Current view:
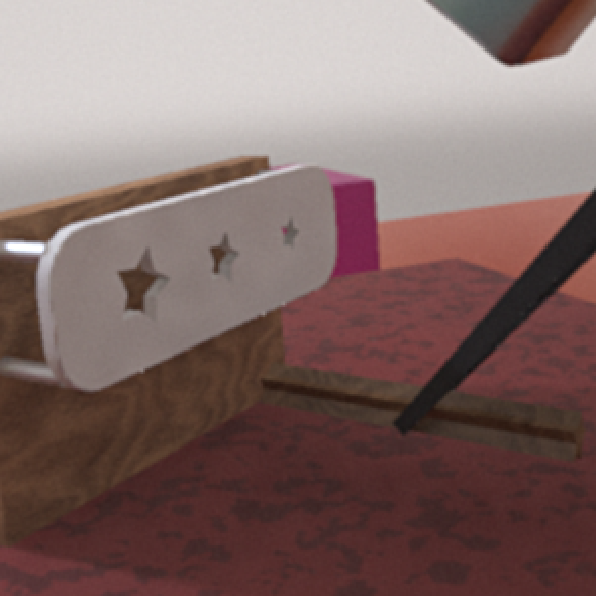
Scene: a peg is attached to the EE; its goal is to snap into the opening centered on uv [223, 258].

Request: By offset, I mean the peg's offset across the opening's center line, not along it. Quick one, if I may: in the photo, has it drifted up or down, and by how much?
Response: Down, 35 mm
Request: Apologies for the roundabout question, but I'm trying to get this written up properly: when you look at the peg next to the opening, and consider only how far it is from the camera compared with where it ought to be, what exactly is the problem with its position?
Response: It's too far from the camera
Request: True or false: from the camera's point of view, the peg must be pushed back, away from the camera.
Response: False
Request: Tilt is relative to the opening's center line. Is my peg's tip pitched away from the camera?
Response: No.
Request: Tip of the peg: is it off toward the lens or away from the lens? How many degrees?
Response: Toward the lens, 3°
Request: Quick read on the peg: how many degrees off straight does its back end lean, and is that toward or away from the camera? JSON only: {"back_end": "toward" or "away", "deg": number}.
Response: {"back_end": "away", "deg": 3}
